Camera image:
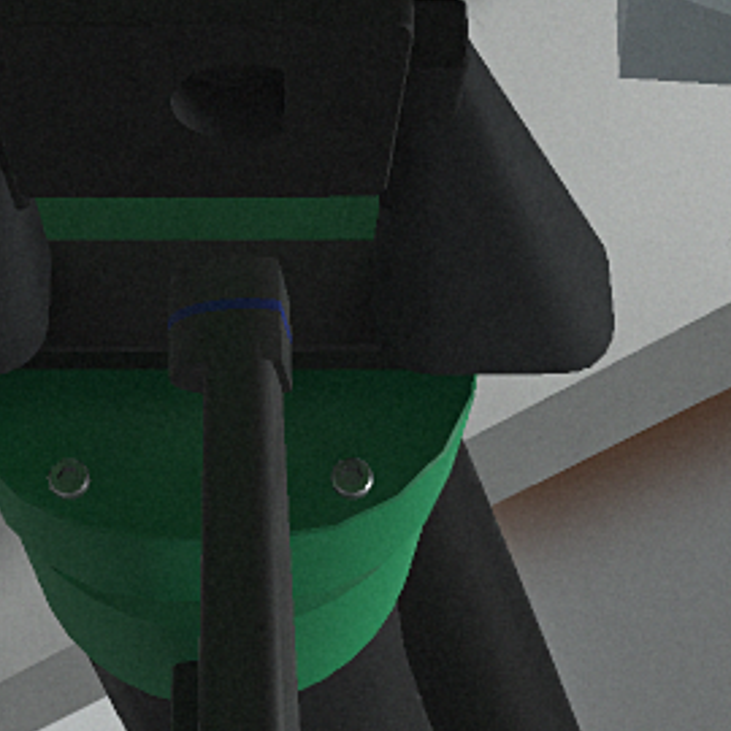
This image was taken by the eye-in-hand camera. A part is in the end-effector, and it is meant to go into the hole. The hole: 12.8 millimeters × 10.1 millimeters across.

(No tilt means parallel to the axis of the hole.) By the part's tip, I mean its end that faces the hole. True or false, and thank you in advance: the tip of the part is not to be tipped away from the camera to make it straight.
False

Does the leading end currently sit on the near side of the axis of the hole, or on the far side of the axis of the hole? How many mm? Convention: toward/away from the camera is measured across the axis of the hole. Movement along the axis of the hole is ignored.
near side, 1.5 mm

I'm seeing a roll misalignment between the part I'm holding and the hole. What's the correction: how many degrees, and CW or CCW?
6.3° CW

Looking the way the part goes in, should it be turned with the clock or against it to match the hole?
With it

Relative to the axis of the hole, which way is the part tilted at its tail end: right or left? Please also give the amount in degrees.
right, 1.0°
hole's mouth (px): [242, 103]
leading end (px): [242, 279]
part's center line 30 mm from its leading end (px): [249, 632]
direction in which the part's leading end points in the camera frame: [-0.02, -0.98, 0.18]
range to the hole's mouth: 14.1 cm
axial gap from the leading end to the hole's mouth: 17.9 mm
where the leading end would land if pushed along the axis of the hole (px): [242, 94]
